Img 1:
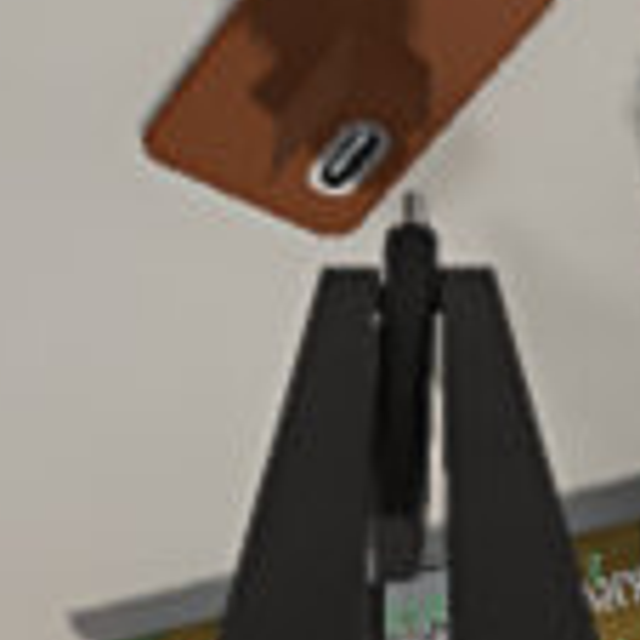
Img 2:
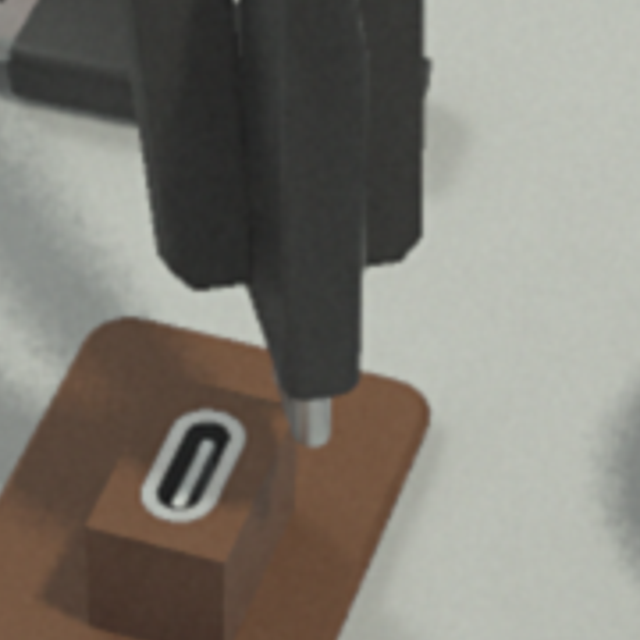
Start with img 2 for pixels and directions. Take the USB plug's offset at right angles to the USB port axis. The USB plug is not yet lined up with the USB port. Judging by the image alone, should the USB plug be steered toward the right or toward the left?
Toward the left

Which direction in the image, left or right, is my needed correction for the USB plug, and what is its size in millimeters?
Left, 7.3 mm

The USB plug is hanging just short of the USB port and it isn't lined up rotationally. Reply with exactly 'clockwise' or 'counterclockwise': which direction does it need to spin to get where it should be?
clockwise

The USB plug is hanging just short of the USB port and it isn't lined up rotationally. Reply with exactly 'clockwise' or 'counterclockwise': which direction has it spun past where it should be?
counterclockwise

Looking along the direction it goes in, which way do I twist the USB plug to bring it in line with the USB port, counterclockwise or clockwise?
Twist it 32° clockwise.
